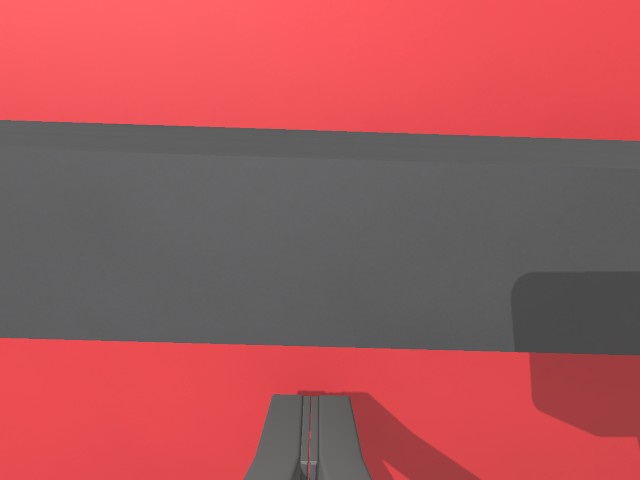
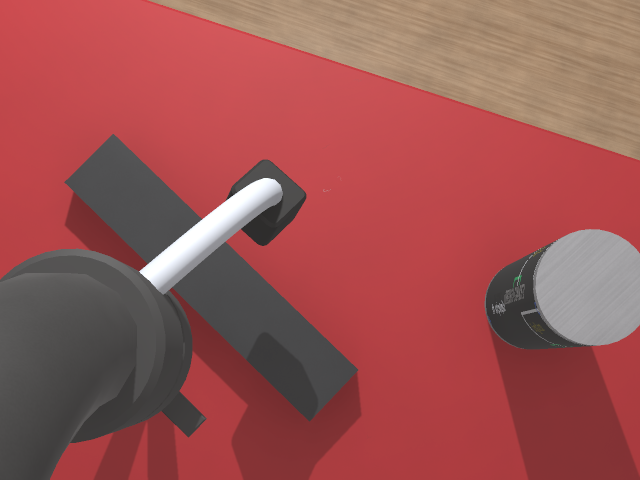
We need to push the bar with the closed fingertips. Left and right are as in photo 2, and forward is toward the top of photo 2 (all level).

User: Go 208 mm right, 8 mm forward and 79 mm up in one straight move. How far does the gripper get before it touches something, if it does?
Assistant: About 209 mm
